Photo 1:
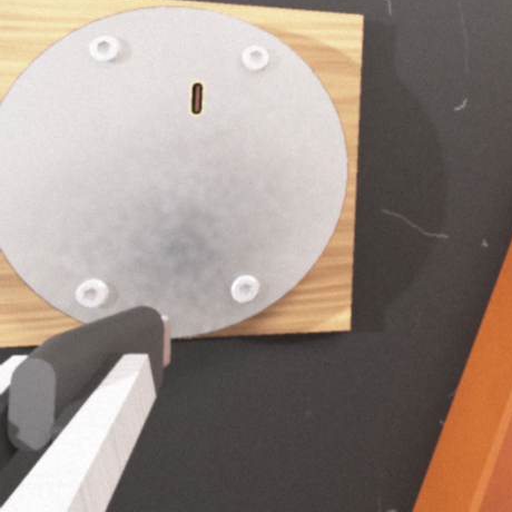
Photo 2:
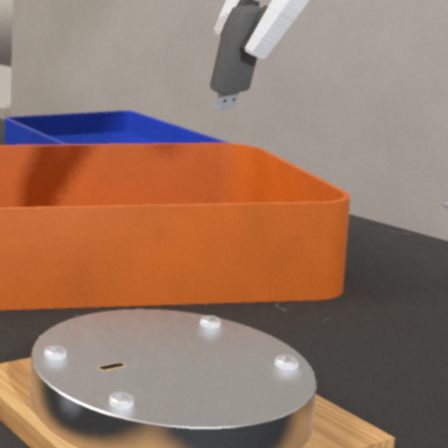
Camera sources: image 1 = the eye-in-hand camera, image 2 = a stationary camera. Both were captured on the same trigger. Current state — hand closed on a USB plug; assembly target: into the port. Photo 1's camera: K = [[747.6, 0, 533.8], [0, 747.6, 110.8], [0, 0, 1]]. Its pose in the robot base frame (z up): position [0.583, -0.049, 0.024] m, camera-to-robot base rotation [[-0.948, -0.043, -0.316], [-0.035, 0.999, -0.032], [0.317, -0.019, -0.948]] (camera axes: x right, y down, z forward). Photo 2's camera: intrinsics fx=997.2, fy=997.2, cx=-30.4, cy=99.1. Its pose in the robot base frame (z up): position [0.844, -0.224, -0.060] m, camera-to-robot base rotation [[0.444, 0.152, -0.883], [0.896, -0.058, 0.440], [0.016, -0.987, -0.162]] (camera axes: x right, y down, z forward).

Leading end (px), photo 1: x=163, y=341
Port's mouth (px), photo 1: x=197, y=98
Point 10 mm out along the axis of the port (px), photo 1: x=192, y=97
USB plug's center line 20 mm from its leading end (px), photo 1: x=95, y=374
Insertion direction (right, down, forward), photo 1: [-0.32, 0.02, 0.95]
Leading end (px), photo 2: x=224, y=107
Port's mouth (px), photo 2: x=111, y=366
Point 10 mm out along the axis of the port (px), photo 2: x=113, y=335
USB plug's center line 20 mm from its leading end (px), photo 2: x=238, y=50
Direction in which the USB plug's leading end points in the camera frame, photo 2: [-0.10, 0.89, 0.44]
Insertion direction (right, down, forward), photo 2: [-0.02, 0.99, 0.16]
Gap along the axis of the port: 77.0 mm
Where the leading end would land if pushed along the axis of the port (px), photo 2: x=211, y=338
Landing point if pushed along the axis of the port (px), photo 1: x=208, y=261

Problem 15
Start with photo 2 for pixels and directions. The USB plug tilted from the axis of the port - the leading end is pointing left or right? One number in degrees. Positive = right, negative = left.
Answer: -8

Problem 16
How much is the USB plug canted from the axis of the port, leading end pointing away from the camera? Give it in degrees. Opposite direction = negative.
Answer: 15

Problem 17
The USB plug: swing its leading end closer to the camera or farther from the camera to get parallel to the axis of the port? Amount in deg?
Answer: 15° closer

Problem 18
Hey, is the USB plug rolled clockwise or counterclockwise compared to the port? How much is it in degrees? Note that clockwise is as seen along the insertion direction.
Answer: 2° counterclockwise

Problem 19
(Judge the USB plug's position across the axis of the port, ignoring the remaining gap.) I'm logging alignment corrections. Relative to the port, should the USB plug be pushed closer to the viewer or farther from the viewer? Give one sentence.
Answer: It should be pushed closer to the viewer.

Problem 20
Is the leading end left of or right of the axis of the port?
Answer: Right

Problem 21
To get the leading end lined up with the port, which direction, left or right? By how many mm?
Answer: 30.5 mm left
